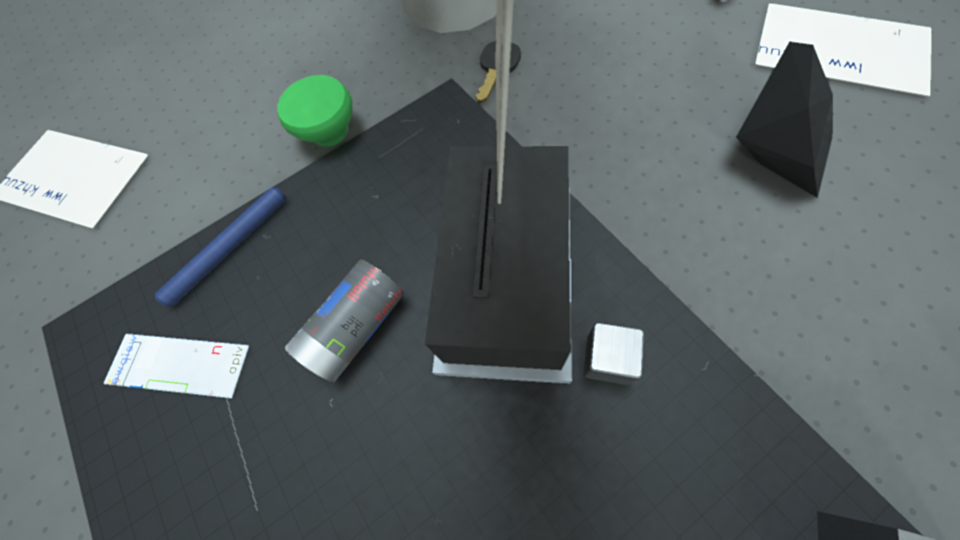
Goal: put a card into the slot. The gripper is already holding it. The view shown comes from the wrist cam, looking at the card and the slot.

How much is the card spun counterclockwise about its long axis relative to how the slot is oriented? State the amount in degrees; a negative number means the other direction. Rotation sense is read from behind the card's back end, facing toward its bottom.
4

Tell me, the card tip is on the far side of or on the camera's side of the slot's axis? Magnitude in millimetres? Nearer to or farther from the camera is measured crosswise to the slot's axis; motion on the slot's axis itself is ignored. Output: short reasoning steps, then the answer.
Bottom at (498, 127), slot at (485, 225)
Gap along the axis ≈ 36.9 mm
Pushed straight in, it lands at (503, 192)
Its miss has a component of 30.3 px away from the camera
Scale that way ≈ 2.14 px/mm
Offset = 30.3 / 2.14 = 14.2 mm
So: Far side, 14.2 mm

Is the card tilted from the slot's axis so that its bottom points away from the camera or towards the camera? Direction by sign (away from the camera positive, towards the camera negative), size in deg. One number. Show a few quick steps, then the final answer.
Bottom at (498, 127)
30 mm back along its center line: (500, 53)
If it were straight, that would be at (491, 43)
The difference has a component of 10.3 px towards the camera
At about 2.75 px/mm, that's 10.3 / 2.75 = 3.7 mm
Its back end leans asin(3.7 / 30) = 7° that way, so its bottom points away from the camera
So: 7

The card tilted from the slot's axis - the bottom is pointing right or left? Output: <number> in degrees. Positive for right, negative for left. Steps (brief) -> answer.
Bottom at (498, 127)
30 mm back along its center line: (500, 53)
If it were straight, that would be at (491, 43)
The difference has a component of 7.5 px right
At about 3.95 px/mm, that's 7.5 / 3.95 = 1.9 mm
Its back end leans asin(1.9 / 30) = 4° that way, so its bottom points left
So: -4

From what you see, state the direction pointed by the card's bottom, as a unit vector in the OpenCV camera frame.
[0.02, 0.29, 0.96]

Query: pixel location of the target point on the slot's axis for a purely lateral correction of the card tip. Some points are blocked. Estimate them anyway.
(475, 166)
